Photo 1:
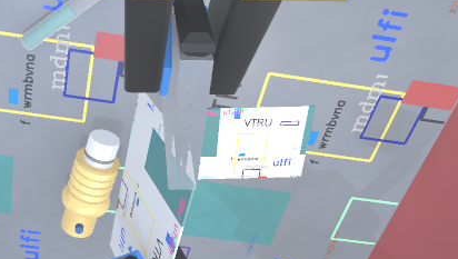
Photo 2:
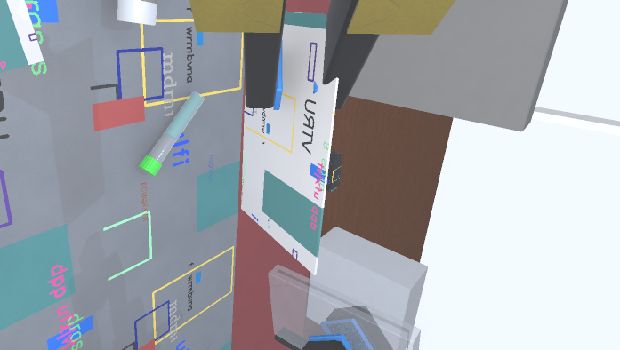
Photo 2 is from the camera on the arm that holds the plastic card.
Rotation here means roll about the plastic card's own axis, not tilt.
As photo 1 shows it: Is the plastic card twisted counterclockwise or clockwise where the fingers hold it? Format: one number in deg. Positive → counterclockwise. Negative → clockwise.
-29.9
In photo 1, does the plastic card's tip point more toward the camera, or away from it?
Toward
